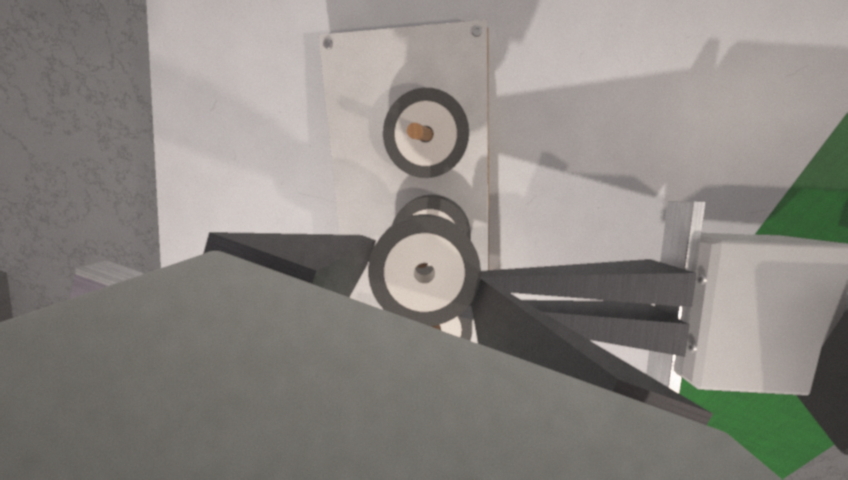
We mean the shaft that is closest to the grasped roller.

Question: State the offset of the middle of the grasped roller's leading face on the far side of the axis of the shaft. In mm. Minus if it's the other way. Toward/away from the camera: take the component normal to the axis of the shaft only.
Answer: 0.3
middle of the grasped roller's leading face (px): (424, 265)

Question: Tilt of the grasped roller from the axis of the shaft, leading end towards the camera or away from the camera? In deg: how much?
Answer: 7° away

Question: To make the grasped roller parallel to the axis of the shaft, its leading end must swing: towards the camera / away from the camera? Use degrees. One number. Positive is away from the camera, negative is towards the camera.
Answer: -7
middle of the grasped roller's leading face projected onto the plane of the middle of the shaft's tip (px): (425, 263)
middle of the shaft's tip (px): (421, 261)

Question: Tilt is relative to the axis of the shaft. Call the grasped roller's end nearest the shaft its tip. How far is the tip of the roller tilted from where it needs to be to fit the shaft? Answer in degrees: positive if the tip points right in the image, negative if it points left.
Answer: -4°
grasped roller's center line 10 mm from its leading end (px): (424, 270)
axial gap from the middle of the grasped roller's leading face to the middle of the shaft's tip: 4.0 mm
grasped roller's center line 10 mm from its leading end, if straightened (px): (422, 272)
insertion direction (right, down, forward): [0.11, -0.26, 0.96]
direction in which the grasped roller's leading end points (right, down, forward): [0.01, -0.17, 0.98]
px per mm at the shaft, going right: 2.1
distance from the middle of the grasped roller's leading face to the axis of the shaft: 2.1 mm
